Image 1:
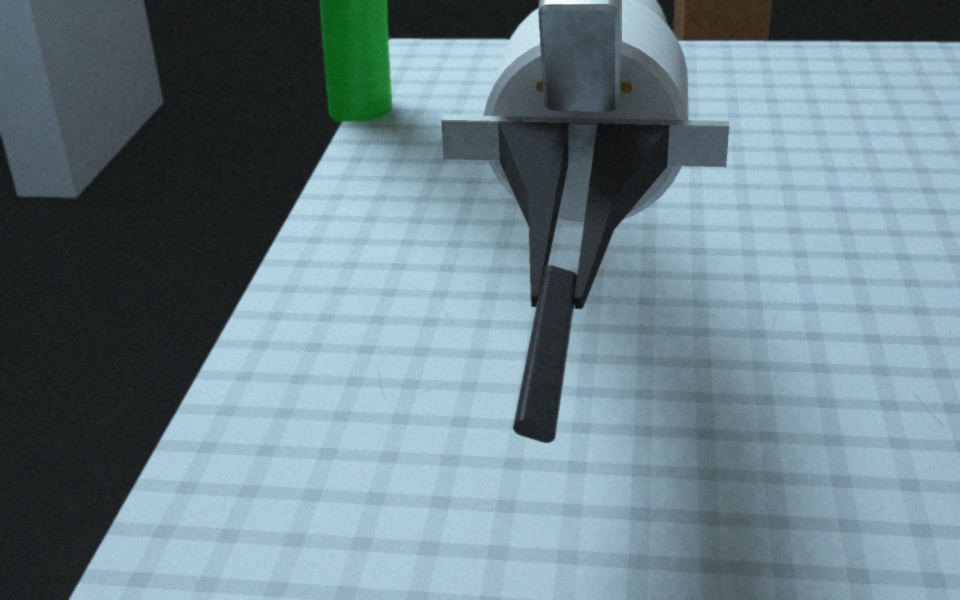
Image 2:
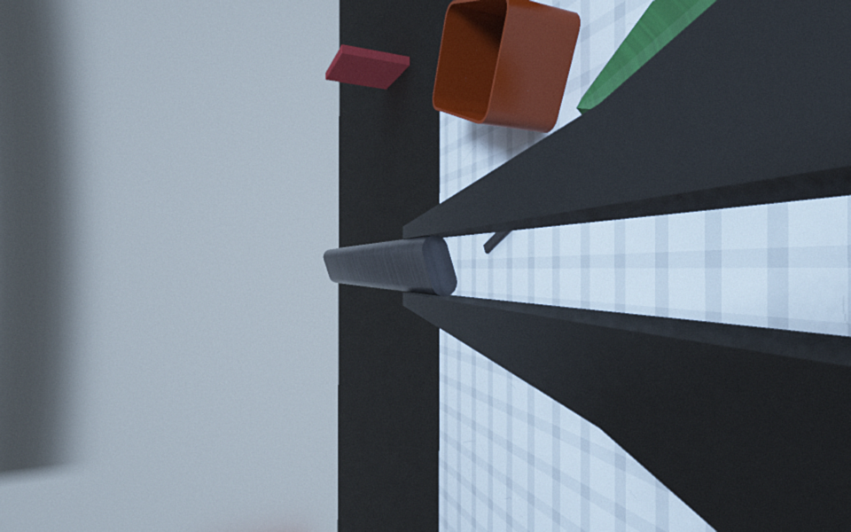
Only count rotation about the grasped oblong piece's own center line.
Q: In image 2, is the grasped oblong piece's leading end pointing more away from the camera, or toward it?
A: Away
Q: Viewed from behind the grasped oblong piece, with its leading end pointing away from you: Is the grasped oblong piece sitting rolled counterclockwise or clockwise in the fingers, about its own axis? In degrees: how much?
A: Counterclockwise, 18 degrees
